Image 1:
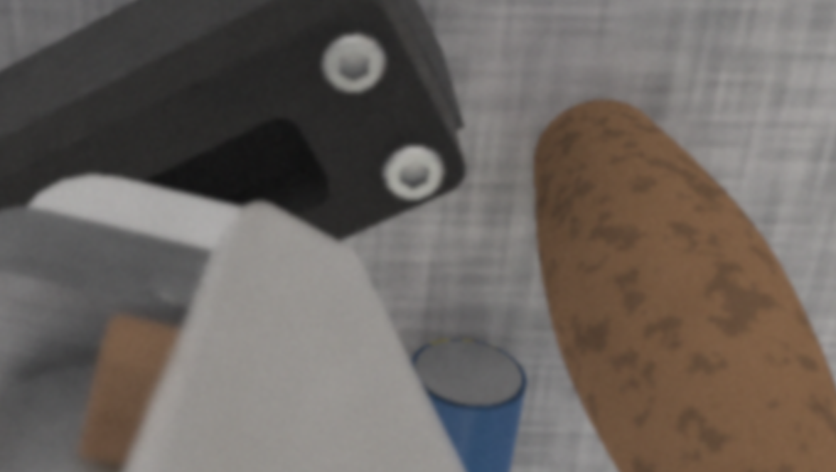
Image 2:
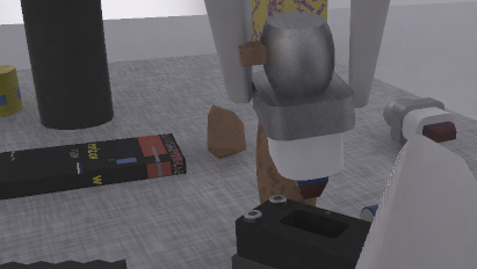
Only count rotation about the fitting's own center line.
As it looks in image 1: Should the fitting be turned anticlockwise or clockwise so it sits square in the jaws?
clockwise

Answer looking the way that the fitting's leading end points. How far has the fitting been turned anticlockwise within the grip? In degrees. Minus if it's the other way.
19

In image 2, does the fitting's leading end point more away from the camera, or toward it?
away

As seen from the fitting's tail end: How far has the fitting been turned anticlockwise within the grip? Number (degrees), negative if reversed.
19

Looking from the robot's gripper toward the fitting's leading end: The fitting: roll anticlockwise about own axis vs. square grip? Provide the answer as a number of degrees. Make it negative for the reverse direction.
19
